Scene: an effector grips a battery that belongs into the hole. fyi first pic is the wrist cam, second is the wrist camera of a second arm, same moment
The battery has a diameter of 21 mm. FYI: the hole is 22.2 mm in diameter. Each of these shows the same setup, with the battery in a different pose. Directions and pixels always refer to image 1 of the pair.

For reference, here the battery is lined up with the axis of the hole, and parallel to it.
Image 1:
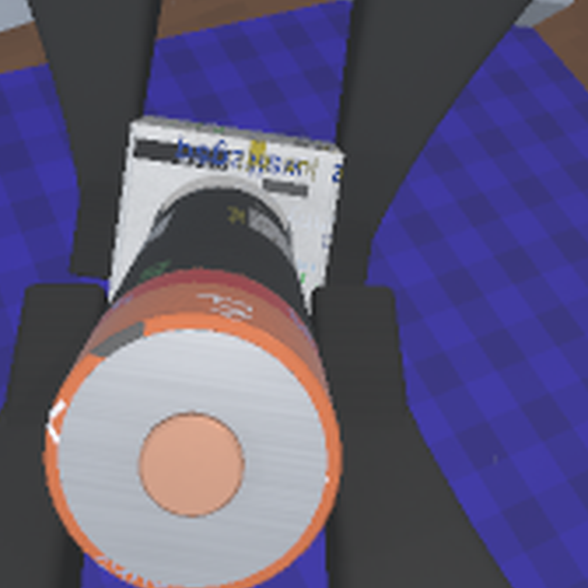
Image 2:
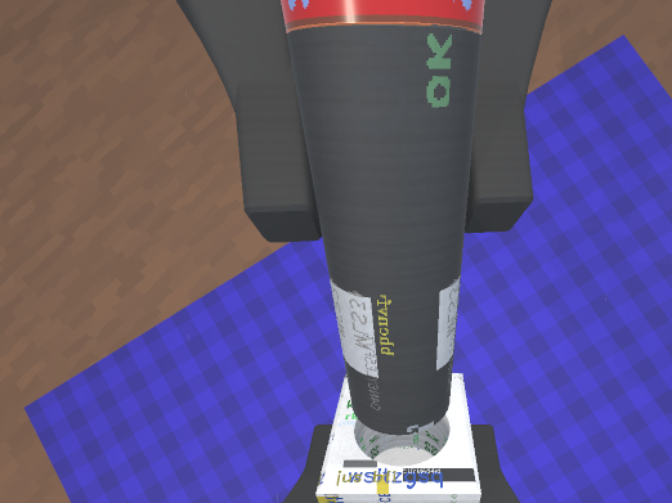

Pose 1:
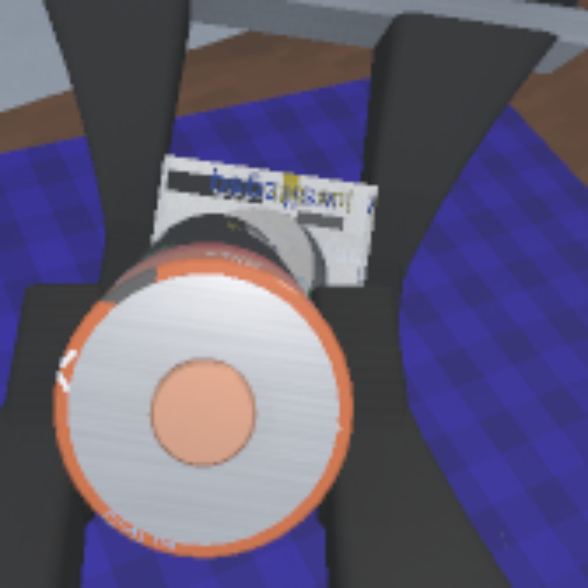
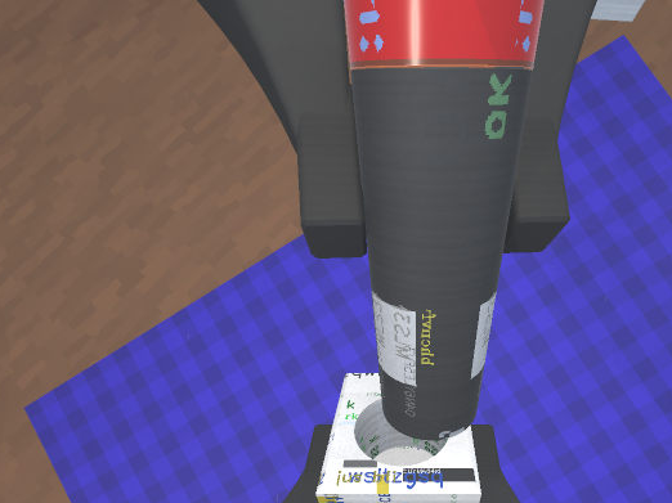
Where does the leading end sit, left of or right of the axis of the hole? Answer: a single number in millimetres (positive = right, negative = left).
-6.3
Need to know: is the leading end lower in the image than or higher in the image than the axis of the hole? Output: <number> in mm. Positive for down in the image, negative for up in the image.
0.0
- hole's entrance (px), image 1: (254, 280)
